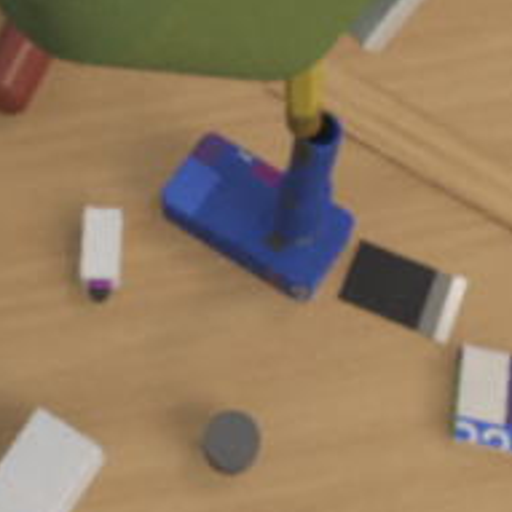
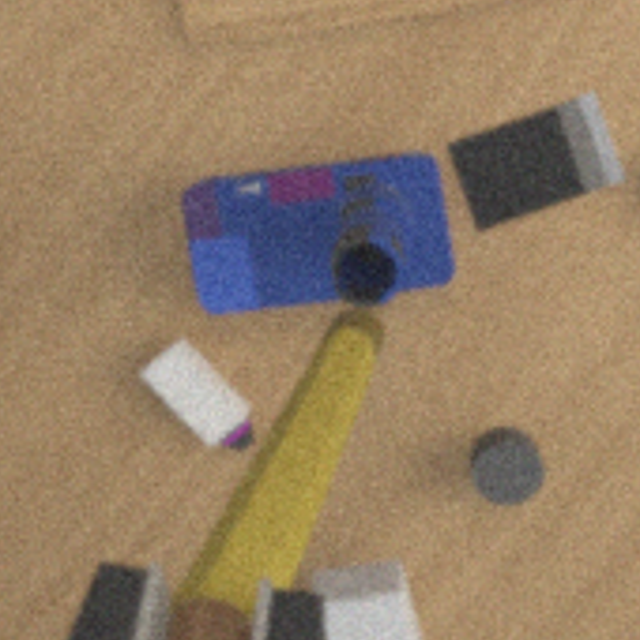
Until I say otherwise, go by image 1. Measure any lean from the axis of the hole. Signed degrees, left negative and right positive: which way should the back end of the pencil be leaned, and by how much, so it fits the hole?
+6.4°
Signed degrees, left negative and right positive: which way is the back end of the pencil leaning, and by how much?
-6.4°
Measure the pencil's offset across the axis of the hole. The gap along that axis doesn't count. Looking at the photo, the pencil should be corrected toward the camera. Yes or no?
No
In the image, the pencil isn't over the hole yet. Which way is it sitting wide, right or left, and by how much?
Left, 5 mm
